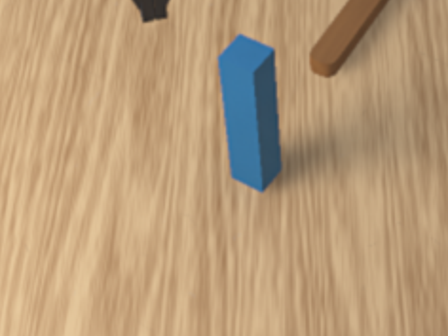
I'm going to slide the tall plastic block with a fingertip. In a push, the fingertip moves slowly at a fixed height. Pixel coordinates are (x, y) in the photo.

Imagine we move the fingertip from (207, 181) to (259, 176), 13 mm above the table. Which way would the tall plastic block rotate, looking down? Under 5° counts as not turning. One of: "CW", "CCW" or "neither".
CCW
